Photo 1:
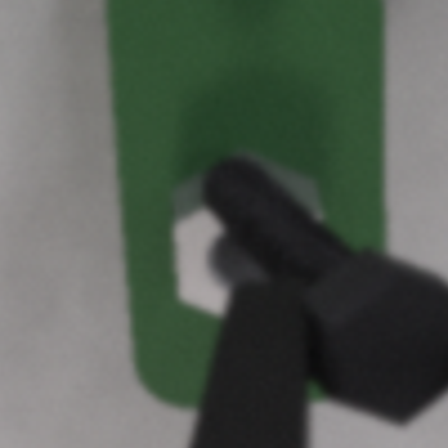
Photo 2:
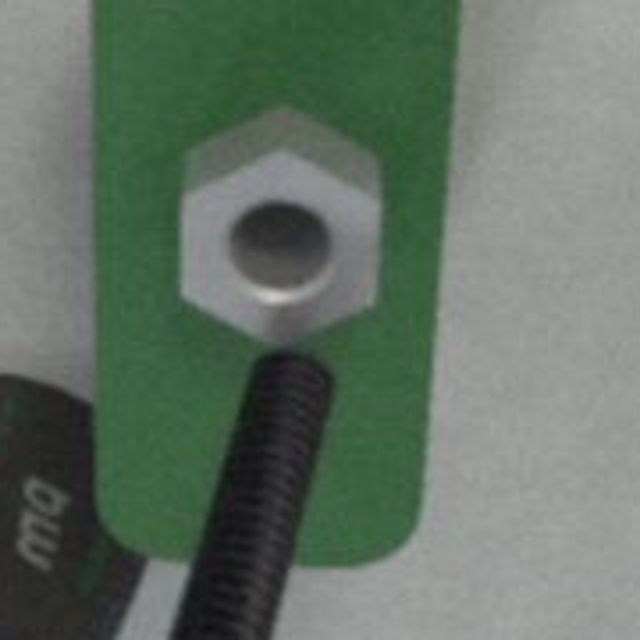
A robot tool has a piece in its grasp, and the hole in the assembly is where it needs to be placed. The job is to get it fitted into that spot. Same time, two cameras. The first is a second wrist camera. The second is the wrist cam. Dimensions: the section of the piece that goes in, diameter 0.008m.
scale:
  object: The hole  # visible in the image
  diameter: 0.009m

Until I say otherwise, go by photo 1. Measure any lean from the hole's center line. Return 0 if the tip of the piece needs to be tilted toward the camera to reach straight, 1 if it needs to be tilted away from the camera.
0
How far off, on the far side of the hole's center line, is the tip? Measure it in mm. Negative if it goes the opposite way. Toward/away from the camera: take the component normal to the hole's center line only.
-11.1
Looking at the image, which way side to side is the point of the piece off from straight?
Left
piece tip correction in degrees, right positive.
12
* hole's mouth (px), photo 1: (250, 258)
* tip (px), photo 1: (233, 188)
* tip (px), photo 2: (294, 375)
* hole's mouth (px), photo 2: (279, 251)
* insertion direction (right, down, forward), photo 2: [0.05, -0.44, 0.90]
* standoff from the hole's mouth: 2.9 mm
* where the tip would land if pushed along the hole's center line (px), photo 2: (294, 358)
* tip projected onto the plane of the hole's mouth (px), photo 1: (232, 176)
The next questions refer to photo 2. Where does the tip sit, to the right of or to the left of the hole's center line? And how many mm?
1.4 mm right
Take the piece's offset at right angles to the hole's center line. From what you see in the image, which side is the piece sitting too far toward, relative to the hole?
The right
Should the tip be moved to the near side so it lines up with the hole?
yes
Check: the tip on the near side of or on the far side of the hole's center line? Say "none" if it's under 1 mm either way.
far side
